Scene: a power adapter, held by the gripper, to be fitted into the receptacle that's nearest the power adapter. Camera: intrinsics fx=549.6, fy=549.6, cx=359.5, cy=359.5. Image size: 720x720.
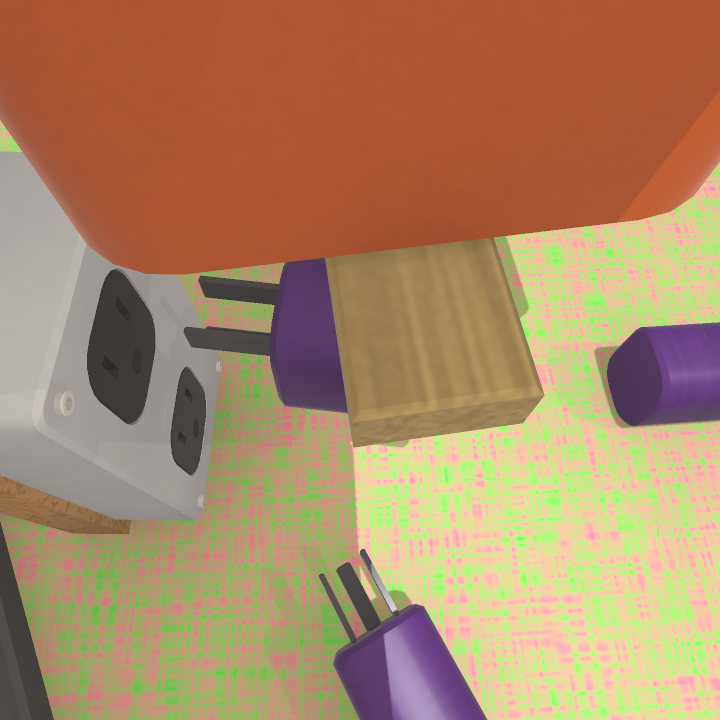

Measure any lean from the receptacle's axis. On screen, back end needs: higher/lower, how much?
Higher, 6°

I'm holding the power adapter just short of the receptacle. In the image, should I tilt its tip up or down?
Down

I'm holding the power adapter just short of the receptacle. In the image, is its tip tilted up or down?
Up

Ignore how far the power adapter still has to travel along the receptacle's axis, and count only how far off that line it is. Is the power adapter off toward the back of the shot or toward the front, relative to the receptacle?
Toward the back

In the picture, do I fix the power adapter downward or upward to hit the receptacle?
Fix it downward in the picture.

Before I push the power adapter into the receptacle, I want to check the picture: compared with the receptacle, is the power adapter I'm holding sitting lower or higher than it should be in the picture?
higher

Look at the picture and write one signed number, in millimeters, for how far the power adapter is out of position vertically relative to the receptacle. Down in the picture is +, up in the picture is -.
-5.8 mm
